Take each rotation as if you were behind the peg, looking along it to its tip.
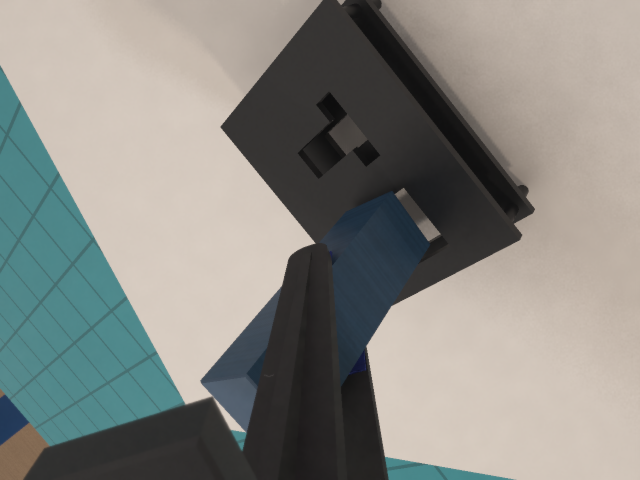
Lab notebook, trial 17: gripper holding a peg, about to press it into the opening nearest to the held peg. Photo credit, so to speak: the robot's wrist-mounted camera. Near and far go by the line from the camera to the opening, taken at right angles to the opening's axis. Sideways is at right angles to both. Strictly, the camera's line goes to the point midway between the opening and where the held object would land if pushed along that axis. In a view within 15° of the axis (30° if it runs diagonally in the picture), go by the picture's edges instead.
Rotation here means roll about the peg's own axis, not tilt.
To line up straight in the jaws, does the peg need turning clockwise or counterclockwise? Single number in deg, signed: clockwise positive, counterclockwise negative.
15
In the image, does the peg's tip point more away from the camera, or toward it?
away
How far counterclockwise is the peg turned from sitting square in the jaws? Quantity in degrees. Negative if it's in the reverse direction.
15
